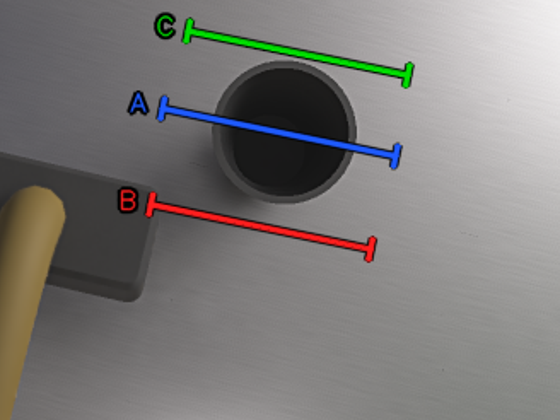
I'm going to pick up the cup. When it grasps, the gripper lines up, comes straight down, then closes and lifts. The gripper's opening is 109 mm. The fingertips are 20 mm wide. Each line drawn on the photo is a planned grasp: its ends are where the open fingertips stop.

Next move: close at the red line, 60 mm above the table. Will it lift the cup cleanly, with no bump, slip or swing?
No
